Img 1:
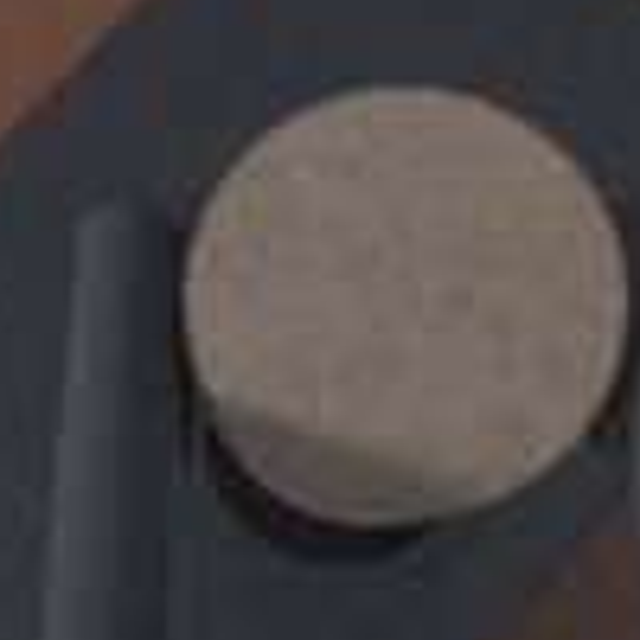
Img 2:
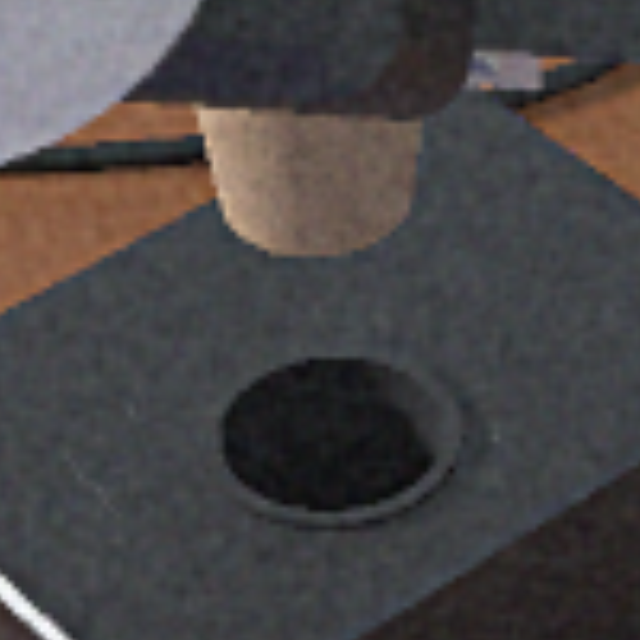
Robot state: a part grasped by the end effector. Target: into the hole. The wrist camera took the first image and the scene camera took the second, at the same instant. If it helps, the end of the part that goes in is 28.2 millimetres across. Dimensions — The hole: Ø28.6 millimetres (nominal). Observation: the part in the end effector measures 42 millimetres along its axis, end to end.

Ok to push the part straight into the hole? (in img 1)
Yes. It's lined up and straight, so slide it straight in.
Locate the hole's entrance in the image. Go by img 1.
(340, 434)
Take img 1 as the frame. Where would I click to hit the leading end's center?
(364, 384)
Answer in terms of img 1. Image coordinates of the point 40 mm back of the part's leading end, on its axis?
(405, 302)
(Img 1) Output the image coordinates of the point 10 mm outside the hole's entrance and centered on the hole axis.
(346, 422)
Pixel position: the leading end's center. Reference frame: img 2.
(316, 195)
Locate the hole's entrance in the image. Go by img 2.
(332, 432)
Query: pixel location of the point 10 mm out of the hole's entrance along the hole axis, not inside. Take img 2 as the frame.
(328, 373)
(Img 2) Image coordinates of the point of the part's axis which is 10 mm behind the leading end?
(312, 128)
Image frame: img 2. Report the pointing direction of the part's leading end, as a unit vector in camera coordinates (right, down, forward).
[0.03, 0.72, 0.69]
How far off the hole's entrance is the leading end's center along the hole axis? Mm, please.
38.6 mm
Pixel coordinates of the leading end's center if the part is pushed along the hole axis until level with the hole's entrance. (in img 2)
(331, 433)
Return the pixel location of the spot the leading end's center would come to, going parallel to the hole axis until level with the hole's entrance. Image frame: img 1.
(340, 435)
